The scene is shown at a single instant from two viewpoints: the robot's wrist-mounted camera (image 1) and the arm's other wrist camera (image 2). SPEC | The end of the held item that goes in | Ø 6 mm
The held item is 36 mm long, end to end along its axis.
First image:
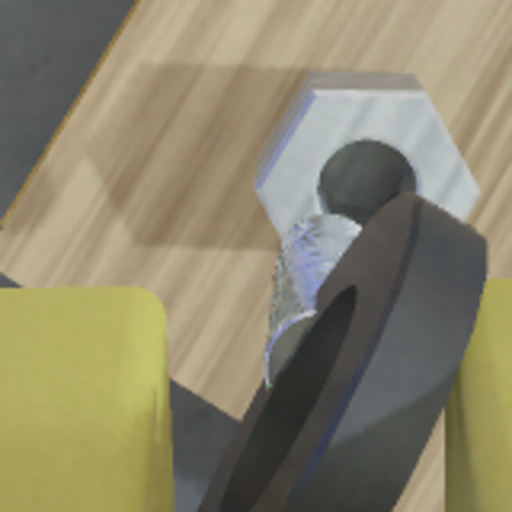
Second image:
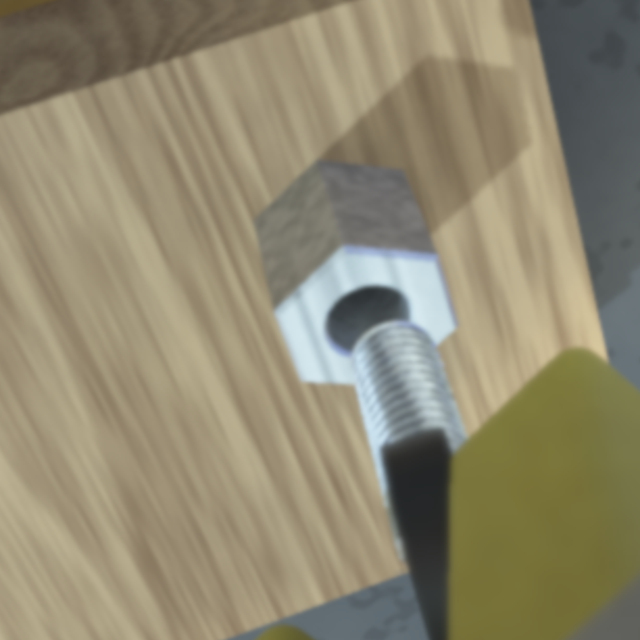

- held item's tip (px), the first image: (327, 261)
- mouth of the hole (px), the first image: (367, 191)
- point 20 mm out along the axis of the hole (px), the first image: (383, 257)
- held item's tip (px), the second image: (393, 354)
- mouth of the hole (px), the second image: (369, 322)
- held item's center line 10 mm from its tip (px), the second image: (421, 451)
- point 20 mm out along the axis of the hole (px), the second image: (433, 524)
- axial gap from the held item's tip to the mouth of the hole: 8.2 mm
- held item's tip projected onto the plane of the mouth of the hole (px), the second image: (369, 281)
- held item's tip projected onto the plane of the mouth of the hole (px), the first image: (325, 234)
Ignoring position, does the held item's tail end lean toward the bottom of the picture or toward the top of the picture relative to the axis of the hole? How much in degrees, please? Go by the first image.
5° down
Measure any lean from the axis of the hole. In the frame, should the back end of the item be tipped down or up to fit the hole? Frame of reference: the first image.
up
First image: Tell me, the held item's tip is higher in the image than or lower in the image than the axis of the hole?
lower
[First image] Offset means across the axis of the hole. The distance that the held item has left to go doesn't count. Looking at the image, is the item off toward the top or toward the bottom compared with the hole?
It's off toward the bottom of the image.
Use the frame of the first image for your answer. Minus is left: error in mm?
-2.7 mm
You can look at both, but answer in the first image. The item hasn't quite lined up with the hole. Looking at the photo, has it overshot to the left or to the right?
It has overshot to the left.
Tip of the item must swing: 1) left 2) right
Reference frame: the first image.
1
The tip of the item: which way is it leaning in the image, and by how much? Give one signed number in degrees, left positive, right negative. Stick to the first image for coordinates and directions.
-2°
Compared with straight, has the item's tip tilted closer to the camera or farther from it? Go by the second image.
Farther from the camera.
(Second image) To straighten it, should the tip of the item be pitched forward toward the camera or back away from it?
The tip should be pitched forward toward the camera.
